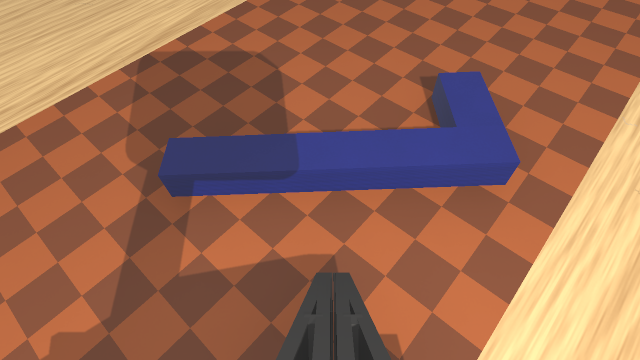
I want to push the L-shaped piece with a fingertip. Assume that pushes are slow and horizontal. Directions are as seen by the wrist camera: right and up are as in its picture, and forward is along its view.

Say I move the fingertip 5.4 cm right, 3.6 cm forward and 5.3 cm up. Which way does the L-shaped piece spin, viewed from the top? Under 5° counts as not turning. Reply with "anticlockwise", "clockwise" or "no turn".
anticlockwise

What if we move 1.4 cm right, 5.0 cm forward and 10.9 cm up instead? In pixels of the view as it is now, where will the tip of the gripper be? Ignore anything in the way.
(358, 18)
